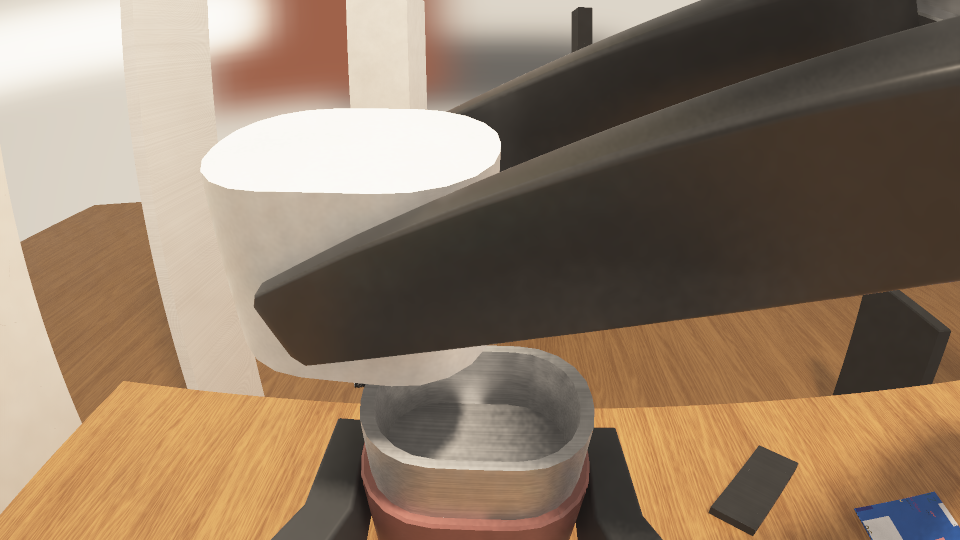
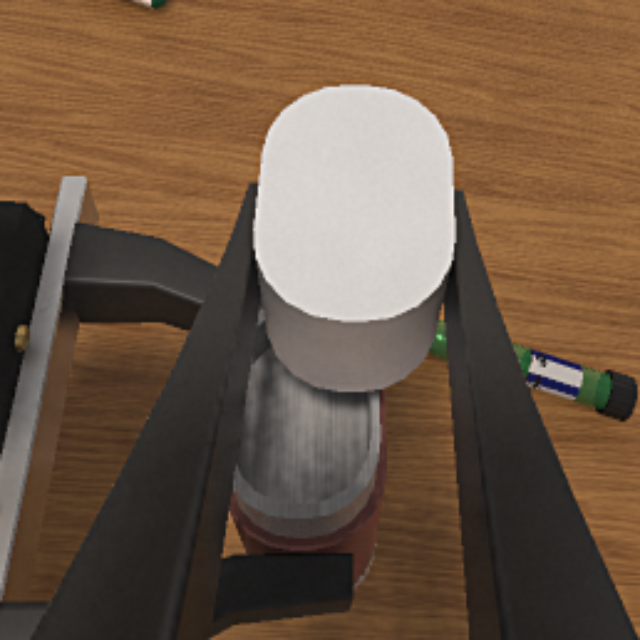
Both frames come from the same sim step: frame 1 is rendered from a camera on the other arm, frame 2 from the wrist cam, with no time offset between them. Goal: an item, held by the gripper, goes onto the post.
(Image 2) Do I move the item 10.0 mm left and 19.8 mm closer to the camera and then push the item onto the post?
No. Roll the item 2.3° counterclockwise, as seen from its tail end. Then make that move, and guide it straight on.

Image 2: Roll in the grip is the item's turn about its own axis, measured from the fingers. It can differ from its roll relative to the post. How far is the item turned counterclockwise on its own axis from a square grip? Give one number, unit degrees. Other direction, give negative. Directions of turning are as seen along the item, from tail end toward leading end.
0.0

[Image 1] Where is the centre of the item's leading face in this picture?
(366, 317)

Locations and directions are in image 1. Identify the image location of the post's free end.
(477, 401)

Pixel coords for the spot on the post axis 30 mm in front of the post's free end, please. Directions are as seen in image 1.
(482, 256)

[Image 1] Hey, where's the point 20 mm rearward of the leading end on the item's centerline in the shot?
(355, 217)

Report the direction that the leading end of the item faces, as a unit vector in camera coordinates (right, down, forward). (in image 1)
[-0.03, 0.82, 0.57]

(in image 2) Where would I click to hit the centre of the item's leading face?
(353, 277)

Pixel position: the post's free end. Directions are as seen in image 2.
(302, 400)

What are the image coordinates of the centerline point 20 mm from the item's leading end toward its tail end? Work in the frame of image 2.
(354, 228)

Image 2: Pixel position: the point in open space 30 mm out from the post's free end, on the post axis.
(297, 340)

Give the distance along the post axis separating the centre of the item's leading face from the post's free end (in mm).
10.2

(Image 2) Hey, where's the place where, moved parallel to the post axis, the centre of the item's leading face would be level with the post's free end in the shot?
(352, 298)

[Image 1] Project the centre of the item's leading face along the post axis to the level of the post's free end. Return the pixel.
(372, 358)
